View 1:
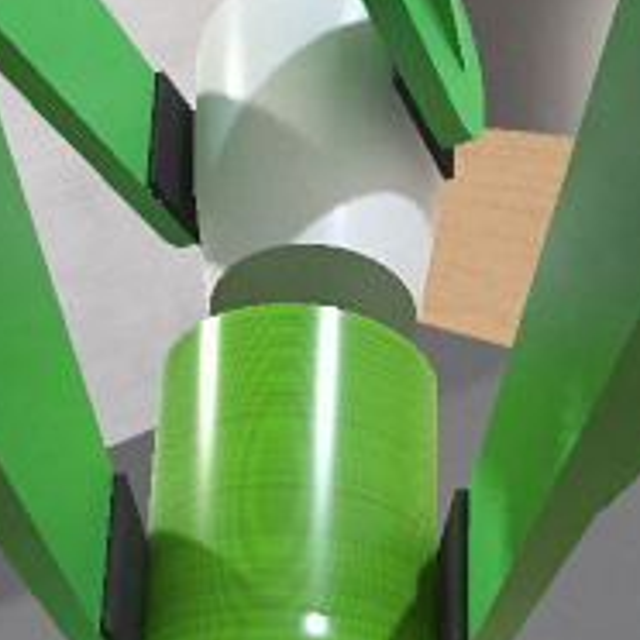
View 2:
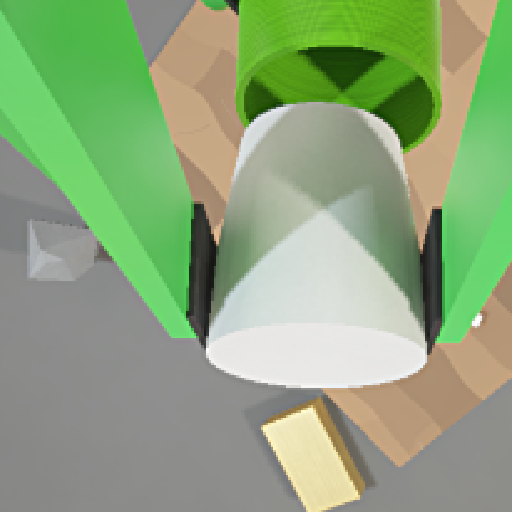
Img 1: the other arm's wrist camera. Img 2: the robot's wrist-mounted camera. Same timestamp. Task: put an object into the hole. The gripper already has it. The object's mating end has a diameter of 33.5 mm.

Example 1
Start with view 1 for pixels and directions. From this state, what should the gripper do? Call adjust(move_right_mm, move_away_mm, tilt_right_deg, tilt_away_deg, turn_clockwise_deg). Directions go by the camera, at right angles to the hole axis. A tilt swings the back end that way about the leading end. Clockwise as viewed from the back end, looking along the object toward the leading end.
adjust(-1.4, 3.5, 0, 0, 0)
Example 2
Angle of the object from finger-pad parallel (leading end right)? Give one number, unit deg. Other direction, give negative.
0
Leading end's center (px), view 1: (313, 318)
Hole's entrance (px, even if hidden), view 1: (299, 395)
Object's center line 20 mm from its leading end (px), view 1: (318, 191)
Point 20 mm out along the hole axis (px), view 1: (305, 267)
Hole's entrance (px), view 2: (338, 111)
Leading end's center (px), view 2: (321, 151)
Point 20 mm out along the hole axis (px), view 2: (337, 214)
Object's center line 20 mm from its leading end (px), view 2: (319, 259)
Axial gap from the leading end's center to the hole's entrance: 9.3 mm
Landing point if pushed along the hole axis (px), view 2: (322, 103)
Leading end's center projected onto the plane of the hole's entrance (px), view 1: (310, 380)
